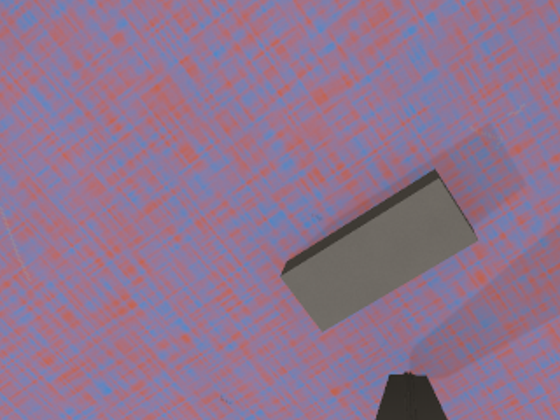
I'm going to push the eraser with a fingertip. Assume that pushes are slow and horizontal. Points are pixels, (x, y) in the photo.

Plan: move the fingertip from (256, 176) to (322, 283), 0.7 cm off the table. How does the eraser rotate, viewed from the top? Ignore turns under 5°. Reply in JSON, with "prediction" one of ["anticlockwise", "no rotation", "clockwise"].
{"prediction": "anticlockwise"}
